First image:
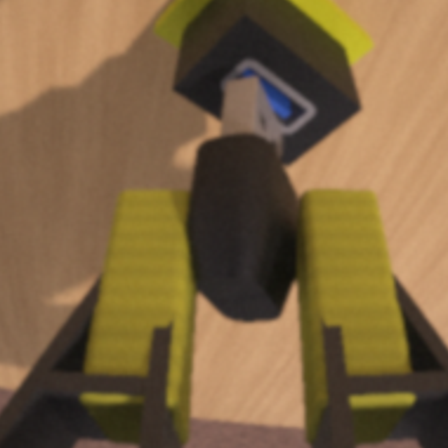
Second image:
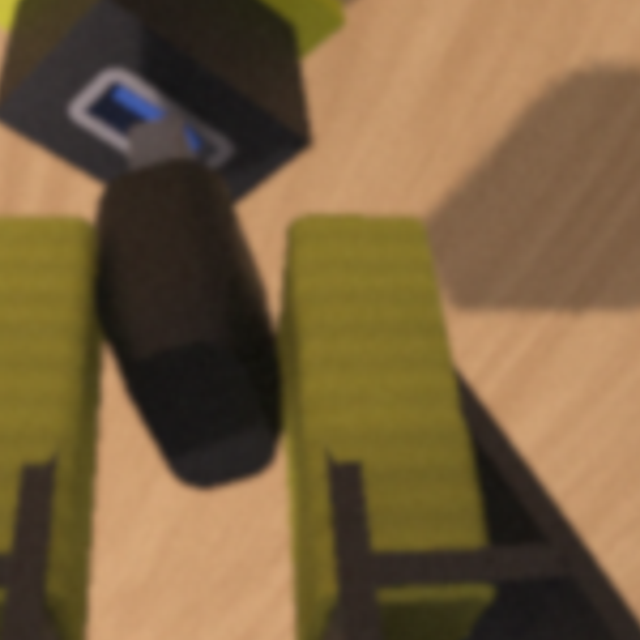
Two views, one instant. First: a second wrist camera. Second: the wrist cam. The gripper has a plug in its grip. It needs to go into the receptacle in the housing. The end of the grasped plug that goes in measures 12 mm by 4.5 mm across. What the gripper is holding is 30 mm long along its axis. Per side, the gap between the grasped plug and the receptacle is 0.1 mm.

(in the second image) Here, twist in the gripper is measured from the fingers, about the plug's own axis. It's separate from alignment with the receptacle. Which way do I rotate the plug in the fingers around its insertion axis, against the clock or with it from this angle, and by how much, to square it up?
With the clock, 19.1°
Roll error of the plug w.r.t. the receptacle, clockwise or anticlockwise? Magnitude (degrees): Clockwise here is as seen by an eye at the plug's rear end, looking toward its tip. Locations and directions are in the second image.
29.8° clockwise
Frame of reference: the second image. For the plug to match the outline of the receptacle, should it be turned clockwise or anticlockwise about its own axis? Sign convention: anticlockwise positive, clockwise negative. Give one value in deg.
29.8
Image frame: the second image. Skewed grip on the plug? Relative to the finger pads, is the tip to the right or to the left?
left
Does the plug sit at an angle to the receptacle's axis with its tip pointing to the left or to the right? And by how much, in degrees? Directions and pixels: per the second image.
3.4° left
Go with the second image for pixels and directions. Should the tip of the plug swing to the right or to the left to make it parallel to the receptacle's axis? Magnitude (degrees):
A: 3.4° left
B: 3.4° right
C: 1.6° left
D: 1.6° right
B
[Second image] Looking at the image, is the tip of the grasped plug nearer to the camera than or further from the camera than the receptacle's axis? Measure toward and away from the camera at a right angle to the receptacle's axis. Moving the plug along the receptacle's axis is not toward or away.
further
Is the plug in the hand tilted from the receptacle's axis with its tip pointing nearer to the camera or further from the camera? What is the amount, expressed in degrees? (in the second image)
11.5° further
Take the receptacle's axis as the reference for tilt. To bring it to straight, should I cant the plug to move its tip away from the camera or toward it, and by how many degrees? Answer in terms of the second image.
Tip toward the camera, 11.5°
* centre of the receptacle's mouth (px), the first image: (269, 98)
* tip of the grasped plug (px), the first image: (255, 106)
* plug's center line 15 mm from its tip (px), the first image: (248, 194)
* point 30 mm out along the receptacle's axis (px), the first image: (277, 256)
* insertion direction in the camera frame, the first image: [0.01, -0.76, 0.65]
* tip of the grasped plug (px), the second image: (176, 175)
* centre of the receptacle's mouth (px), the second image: (152, 130)
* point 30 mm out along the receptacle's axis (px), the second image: (142, 415)
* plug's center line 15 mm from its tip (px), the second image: (188, 280)
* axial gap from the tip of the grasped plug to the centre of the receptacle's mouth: 4.3 mm
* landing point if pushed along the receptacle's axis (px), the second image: (176, 143)
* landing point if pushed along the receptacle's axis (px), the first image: (255, 89)
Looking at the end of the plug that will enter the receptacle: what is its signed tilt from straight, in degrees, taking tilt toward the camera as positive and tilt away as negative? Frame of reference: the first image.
11.2°
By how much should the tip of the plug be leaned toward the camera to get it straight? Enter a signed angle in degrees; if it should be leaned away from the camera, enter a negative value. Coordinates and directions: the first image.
-11.2°
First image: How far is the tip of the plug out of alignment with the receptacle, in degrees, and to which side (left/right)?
4.4 degrees, right
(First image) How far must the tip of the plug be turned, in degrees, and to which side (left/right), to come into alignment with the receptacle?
4.4 degrees, left
